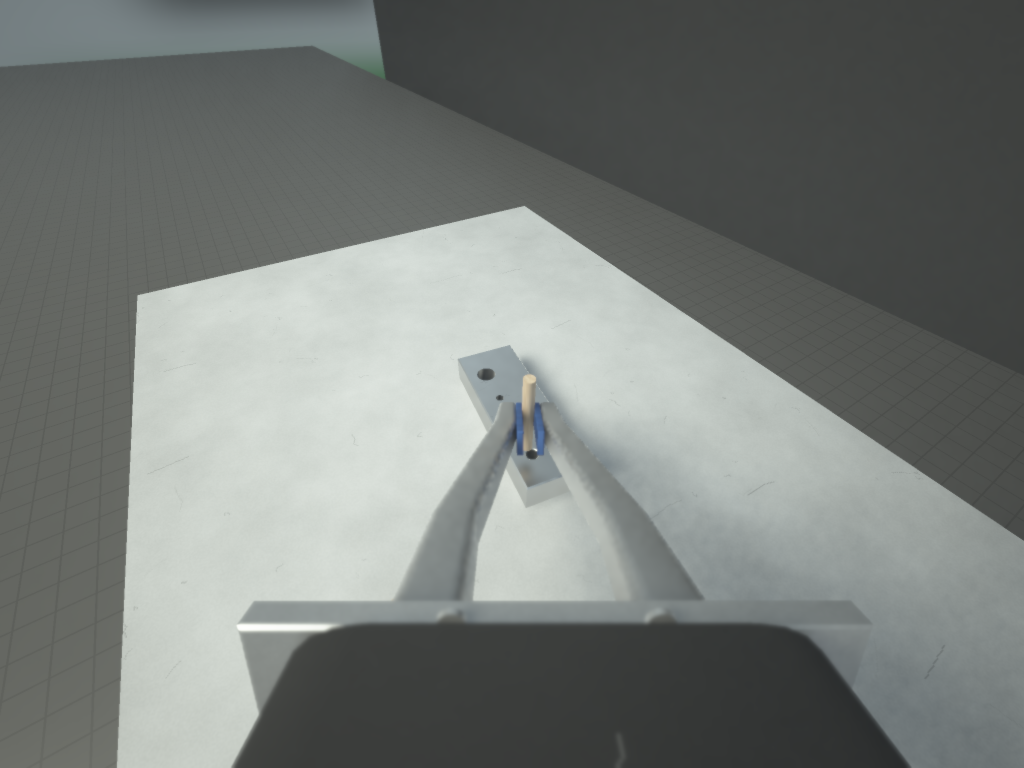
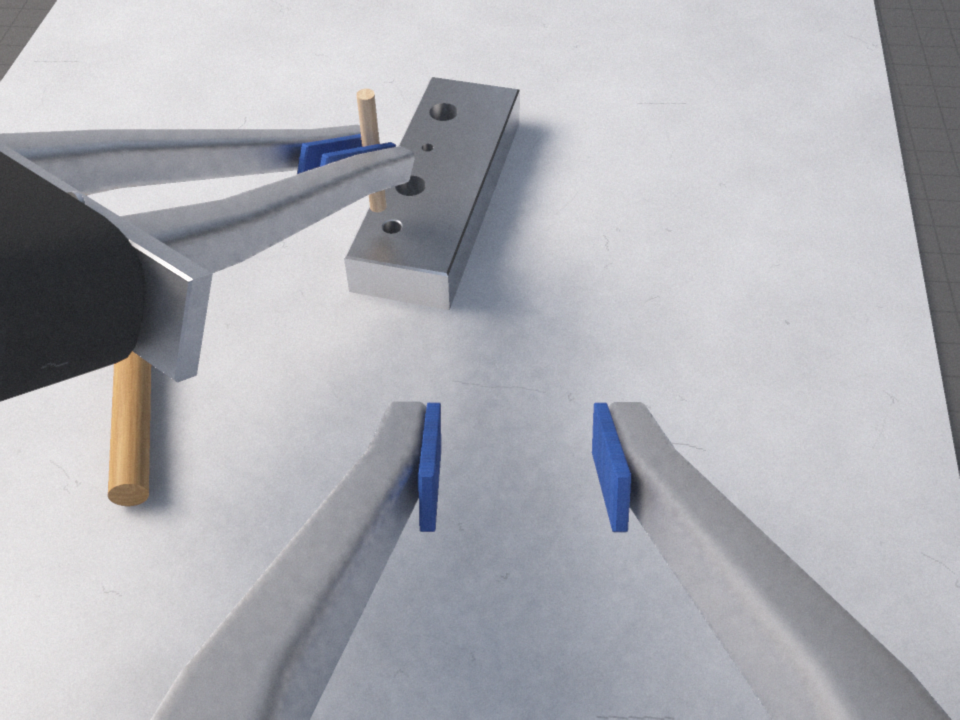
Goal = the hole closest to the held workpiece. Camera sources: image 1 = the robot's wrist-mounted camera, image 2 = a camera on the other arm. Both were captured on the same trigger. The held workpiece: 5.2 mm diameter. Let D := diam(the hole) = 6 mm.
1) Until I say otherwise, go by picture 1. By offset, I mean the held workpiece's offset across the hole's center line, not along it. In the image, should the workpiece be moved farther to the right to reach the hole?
Yes
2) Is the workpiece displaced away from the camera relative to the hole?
No
